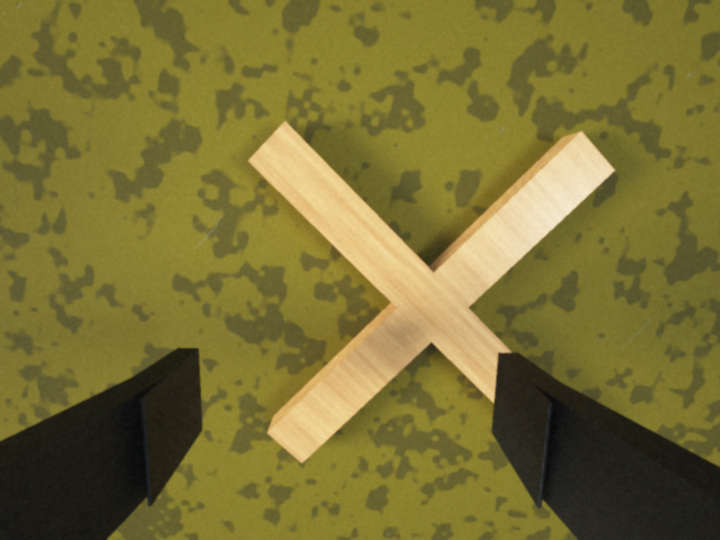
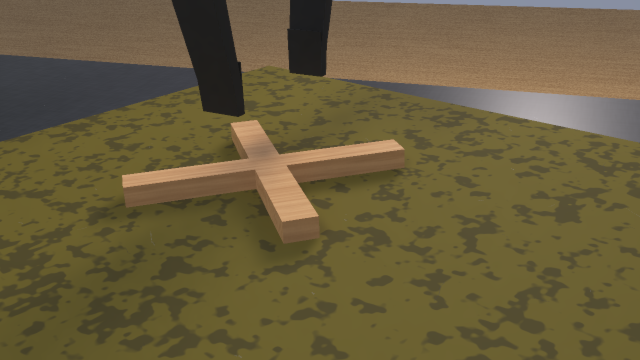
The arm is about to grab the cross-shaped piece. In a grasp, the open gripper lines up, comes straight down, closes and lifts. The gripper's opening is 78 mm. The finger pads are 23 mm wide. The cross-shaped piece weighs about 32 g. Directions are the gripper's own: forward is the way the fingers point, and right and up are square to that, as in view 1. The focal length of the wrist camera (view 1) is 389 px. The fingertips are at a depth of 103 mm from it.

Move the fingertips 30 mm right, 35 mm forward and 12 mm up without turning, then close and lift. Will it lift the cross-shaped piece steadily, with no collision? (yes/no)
yes

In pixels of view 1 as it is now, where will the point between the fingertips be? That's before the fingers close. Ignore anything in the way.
(435, 312)
